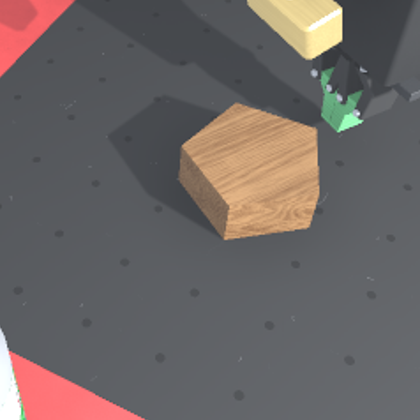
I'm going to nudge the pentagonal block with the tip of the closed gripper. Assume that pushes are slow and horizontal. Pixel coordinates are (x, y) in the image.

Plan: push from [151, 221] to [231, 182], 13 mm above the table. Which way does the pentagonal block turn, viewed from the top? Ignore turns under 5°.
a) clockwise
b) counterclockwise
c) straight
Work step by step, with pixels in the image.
In the image, it goes mostly right.
The center of mass is at [252, 171].
The push's line passes through the center of mass.
Pushing right, through the center of mass, slides it with almost no turn.
Answer: c
